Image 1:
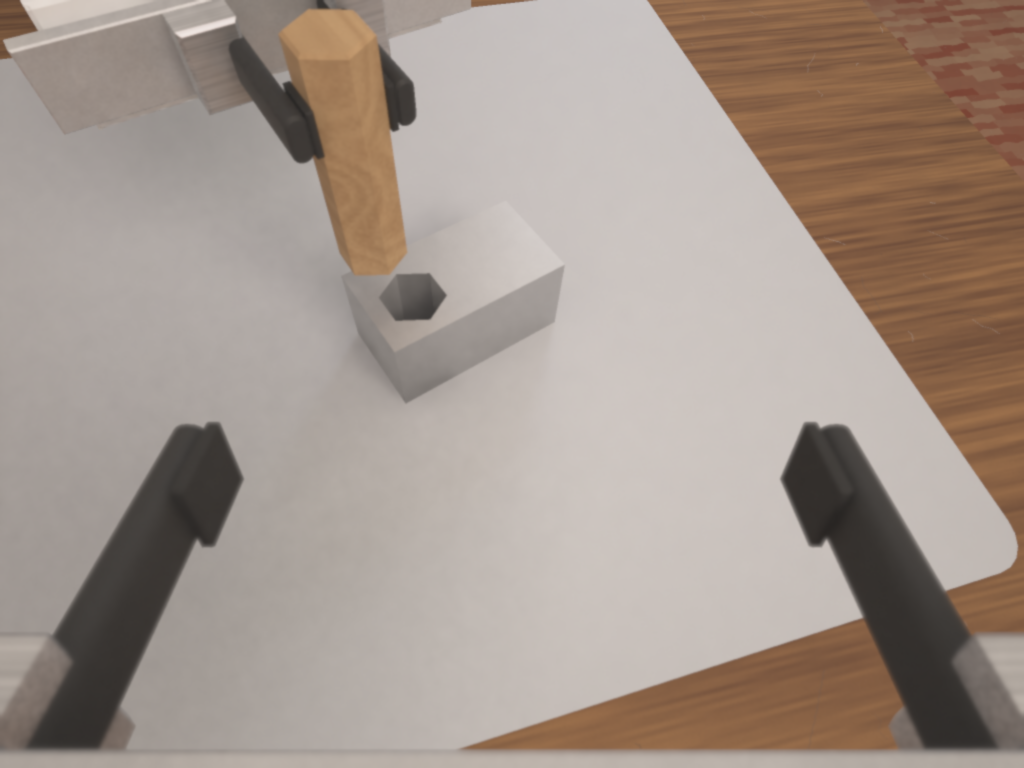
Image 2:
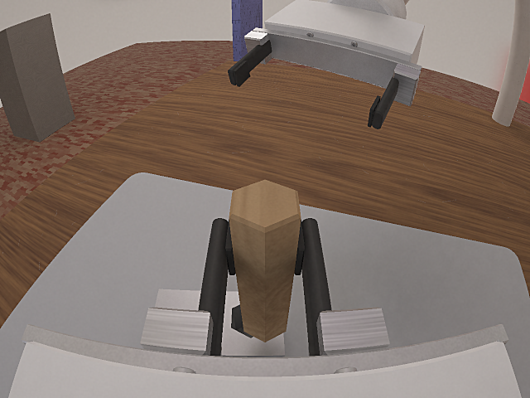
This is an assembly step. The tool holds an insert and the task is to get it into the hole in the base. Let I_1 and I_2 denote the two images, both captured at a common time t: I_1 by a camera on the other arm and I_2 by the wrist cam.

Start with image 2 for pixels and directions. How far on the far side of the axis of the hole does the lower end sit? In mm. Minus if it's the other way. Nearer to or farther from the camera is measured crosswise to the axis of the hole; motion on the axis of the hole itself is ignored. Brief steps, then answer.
Image 2: lower end at [264, 321], hole at [250, 317]
Image 1: lower end at [374, 254], hole at [413, 296]
Let g be the gap along the axis, d the offset away from image 2's camera, and s the offset to the right in image 2
s ≈ 7.2 mm
In image 2 it looks -2.5 mm out along the axis: 0.45 g + 0.89 d - 0.04 s = -2.5
In image 1 it looks 15.7 mm out along the axis: 0.62 g - 0.71 d - 0.33 s = 15.7
Solving: g = 16.7 mm, d = -10.9 mm
=> -10.9
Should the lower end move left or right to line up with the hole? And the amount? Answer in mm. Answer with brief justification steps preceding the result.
Lower end at [264, 321], hole at [250, 317]
Gap along the axis ≈ 16.7 mm
Pushed straight in, it lands at [264, 335]
Its miss has a component of 13.2 px right
Scale that way ≈ 1.85 px/mm
Offset = 13.2 / 1.85 = 7.1 mm
=> Left, 7.1 mm
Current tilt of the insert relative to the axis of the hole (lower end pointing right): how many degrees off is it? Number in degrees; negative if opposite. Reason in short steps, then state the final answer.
Lower end at [264, 321]
50 mm back along its center line: [264, 260]
If it were straight, that would be at [265, 260]
The difference has a component of 0.5 px left
At about 2.84 px/mm, that's 0.5 / 2.84 = 0.2 mm
Its tail end leans asin(0.2 / 50) = 0° that way
=> 0
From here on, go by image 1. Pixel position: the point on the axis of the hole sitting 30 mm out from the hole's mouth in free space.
[404, 238]
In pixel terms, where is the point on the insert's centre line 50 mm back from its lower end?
[347, 130]
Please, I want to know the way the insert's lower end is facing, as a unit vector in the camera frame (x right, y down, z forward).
[-0.05, 0.51, 0.86]
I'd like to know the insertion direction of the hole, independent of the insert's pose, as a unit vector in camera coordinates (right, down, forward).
[-0.05, 0.50, 0.86]
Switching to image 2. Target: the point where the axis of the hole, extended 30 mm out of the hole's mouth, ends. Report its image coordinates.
[248, 289]
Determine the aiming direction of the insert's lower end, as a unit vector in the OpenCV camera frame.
[0.00, 0.76, 0.65]
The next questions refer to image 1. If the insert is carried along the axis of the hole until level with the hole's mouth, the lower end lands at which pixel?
[380, 285]
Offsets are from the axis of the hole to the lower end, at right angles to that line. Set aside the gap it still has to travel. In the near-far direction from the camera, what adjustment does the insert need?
Move it nearer the camera.
